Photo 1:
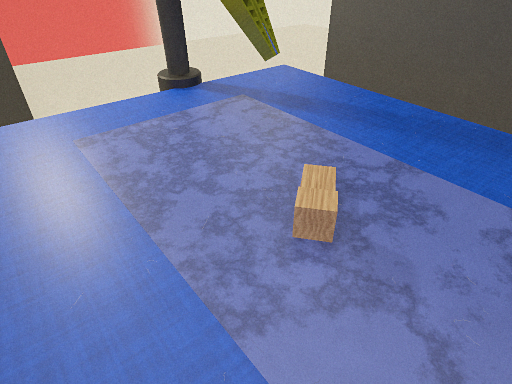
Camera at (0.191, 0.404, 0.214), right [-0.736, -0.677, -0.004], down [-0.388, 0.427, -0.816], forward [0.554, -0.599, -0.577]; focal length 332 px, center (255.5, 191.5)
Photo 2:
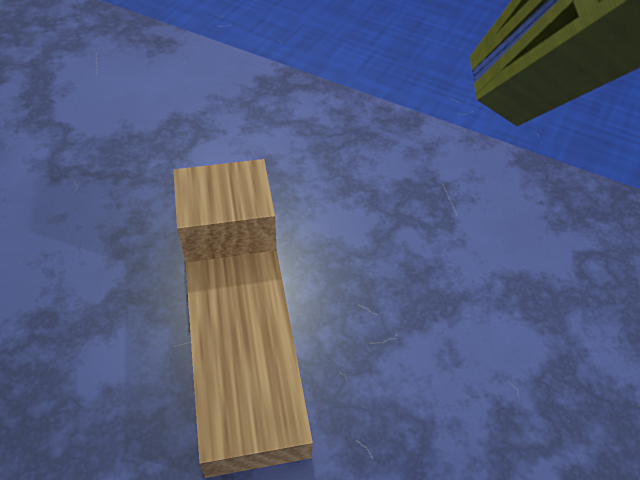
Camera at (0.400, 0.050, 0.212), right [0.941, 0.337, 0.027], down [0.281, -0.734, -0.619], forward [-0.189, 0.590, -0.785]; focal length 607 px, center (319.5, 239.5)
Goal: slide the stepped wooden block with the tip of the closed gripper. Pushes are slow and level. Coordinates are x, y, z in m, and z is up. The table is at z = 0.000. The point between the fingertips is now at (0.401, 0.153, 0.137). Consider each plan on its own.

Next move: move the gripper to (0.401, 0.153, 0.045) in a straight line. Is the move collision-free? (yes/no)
yes

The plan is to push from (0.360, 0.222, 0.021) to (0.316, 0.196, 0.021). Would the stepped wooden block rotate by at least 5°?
Yes

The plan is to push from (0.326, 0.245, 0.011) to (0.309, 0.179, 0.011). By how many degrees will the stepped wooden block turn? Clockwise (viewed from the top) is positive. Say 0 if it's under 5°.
-19

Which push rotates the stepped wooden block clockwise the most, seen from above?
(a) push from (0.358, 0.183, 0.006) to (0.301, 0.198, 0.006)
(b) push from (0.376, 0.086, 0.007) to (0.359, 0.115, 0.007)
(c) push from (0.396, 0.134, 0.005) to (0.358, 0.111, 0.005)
(c)

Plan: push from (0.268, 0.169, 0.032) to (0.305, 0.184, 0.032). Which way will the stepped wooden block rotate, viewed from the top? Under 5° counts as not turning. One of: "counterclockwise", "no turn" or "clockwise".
clockwise

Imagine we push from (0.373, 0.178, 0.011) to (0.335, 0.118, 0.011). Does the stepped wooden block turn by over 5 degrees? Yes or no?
Yes

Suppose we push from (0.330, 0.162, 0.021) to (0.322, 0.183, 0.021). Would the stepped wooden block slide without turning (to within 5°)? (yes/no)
yes

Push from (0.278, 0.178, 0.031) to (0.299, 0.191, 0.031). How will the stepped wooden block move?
It slides, and turns clockwise by about 15° (seen from above).
